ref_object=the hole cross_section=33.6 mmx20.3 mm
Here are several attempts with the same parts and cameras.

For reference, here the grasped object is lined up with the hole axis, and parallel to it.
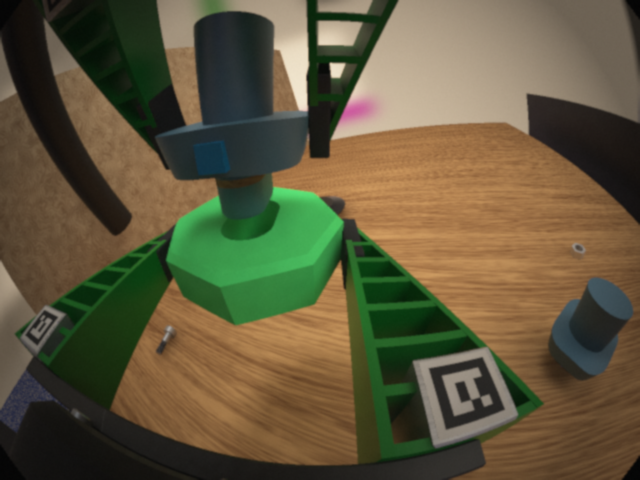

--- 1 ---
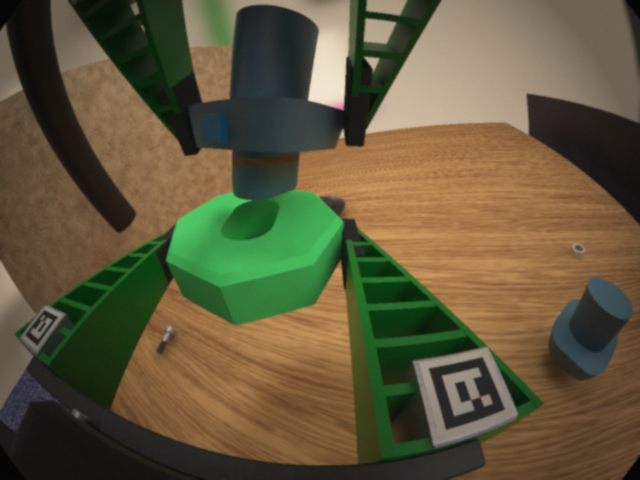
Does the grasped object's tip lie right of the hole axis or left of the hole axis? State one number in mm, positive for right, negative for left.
+7.1

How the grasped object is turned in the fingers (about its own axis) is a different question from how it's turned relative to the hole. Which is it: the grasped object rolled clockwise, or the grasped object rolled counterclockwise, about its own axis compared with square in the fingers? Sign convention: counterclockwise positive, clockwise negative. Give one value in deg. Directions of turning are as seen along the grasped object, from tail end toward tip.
-26

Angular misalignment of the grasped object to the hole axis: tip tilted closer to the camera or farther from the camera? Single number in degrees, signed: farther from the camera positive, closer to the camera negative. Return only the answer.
-5

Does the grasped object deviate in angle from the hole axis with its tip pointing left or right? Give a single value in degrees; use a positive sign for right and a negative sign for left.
-7

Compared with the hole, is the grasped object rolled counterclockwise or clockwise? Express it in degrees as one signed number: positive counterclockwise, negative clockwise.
-26

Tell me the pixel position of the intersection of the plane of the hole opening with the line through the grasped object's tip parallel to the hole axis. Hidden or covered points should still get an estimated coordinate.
(269, 213)

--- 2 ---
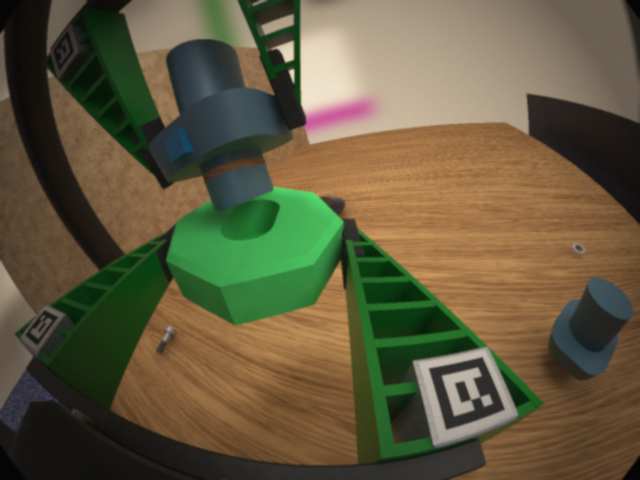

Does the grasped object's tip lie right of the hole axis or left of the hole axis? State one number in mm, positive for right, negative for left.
-0.9

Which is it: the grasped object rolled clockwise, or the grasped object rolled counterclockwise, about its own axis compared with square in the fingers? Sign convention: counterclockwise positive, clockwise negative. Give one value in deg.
-14

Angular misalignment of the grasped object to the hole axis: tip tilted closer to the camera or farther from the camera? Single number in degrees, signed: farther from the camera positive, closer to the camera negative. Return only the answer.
-22

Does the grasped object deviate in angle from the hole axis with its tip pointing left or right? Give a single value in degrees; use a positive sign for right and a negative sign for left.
+11

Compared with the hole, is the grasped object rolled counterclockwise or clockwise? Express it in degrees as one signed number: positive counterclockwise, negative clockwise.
-14

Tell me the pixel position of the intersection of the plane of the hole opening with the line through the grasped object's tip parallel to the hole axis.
(249, 217)

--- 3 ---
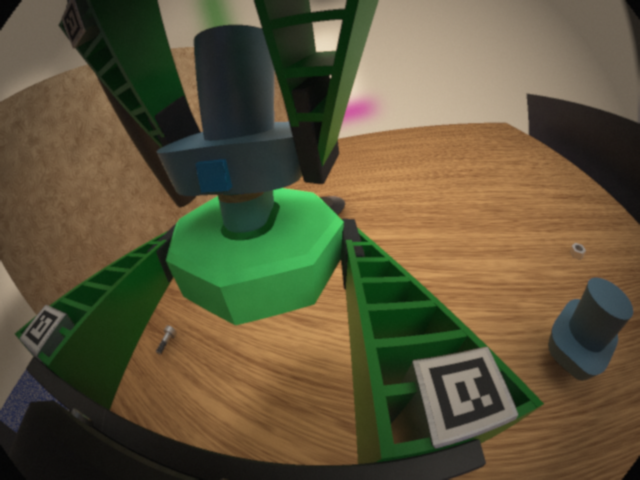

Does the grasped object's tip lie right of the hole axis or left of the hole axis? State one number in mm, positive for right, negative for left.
-0.2

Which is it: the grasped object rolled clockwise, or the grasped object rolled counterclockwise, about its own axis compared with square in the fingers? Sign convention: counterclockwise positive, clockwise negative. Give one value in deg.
+21

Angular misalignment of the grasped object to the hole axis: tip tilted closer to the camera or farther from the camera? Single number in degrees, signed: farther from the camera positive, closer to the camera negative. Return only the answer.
0

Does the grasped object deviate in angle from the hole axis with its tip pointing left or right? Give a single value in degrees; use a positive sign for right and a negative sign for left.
0

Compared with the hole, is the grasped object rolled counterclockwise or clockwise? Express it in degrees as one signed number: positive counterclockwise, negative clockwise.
0

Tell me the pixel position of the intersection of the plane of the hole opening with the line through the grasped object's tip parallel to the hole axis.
(251, 217)

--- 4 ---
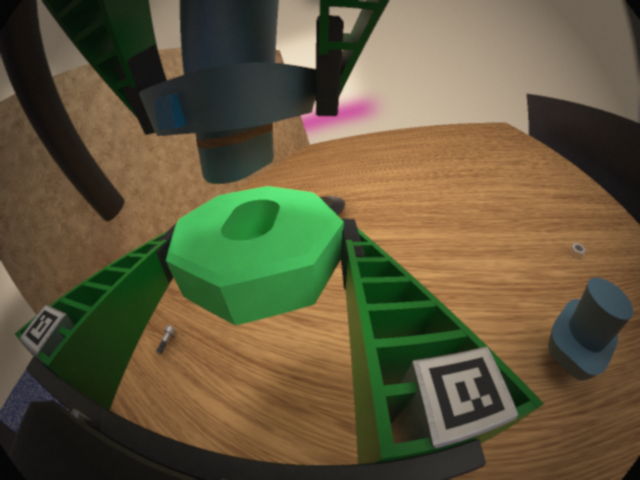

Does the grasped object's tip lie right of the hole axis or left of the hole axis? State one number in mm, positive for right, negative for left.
-1.4

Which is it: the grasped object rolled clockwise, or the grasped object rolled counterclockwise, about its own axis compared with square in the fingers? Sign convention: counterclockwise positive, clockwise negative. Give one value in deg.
-21

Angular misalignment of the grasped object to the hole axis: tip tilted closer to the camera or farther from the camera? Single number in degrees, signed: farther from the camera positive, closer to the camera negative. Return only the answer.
+3

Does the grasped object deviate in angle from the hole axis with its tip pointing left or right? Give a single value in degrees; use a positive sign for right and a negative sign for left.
0

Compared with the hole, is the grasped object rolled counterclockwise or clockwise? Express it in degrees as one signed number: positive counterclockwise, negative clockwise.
-21

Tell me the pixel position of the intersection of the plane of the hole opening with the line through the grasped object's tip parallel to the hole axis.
(249, 222)

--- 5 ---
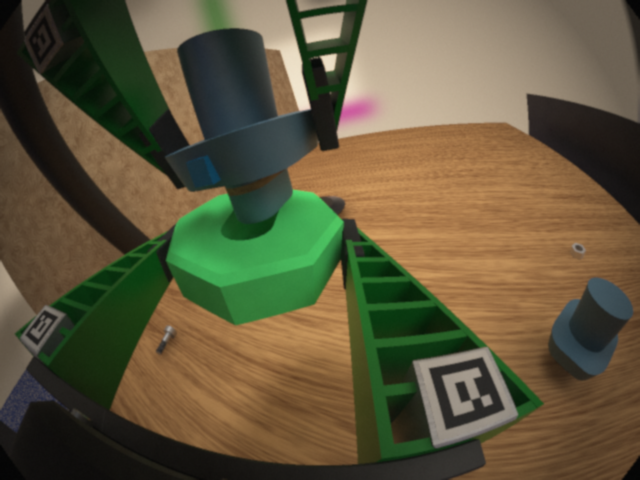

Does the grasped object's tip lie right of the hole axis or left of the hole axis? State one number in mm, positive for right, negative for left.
+6.6

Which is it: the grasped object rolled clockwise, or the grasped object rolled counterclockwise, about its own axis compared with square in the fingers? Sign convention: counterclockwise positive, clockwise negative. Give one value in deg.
-17

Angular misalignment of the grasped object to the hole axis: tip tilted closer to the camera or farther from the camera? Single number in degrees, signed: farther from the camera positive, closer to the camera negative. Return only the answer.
-4

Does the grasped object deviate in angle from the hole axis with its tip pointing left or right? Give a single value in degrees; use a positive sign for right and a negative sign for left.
+10

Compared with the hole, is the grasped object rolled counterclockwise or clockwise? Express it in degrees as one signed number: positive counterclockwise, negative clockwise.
-17

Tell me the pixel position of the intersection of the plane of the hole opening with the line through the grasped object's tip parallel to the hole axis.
(268, 213)

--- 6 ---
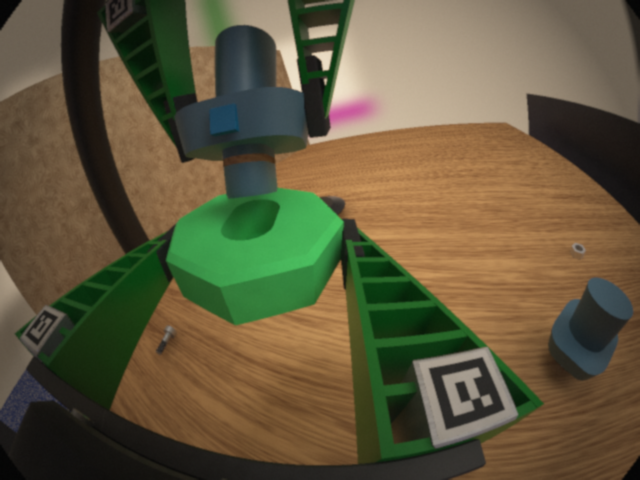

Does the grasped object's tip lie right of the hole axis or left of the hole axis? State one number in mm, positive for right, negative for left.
+2.2

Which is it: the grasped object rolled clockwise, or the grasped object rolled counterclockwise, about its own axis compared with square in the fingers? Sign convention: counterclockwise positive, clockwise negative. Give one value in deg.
+9

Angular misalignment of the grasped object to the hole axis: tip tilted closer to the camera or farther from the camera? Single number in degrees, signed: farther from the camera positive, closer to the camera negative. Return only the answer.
-20

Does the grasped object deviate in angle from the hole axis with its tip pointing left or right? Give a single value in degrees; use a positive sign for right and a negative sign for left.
-2

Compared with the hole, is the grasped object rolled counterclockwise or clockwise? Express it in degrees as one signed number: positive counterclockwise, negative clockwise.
+1

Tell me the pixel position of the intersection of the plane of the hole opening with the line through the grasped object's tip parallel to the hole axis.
(256, 213)

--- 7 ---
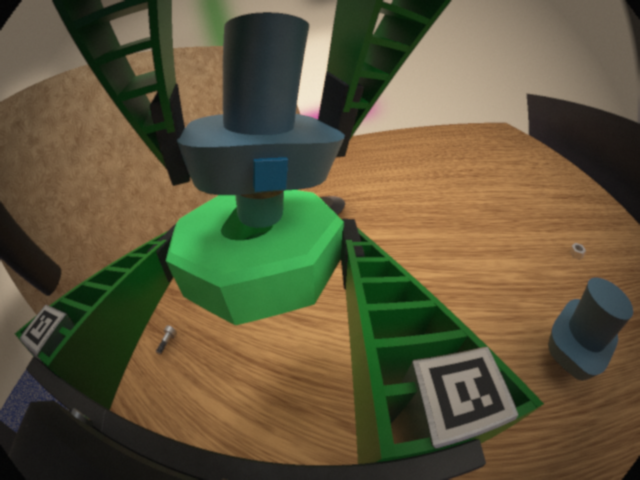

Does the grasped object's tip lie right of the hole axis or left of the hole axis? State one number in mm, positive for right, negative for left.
+2.9

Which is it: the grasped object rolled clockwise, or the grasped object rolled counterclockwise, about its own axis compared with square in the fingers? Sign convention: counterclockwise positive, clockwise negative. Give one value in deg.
-3

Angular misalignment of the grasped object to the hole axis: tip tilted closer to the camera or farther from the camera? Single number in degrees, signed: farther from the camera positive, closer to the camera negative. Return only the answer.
+7

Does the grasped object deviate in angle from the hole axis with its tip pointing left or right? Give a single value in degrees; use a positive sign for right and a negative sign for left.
-5

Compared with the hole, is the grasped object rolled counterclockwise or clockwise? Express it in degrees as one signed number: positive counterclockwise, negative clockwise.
+22

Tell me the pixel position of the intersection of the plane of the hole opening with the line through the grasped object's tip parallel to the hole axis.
(259, 216)
